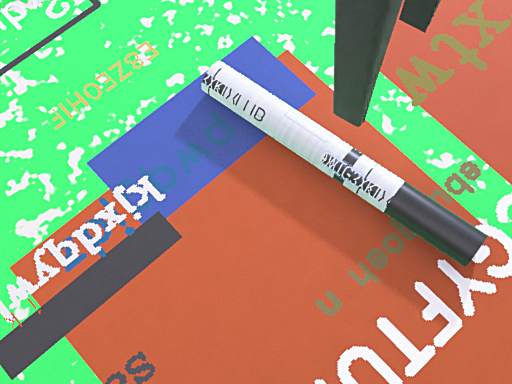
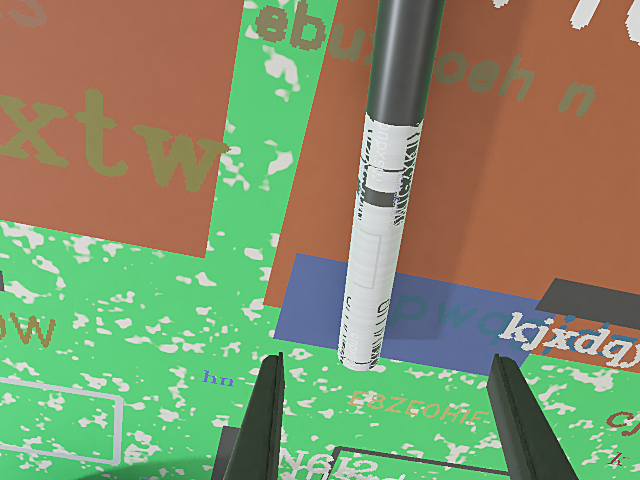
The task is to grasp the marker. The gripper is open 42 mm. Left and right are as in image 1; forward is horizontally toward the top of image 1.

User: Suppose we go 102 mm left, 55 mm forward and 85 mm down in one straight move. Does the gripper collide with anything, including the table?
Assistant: Yes
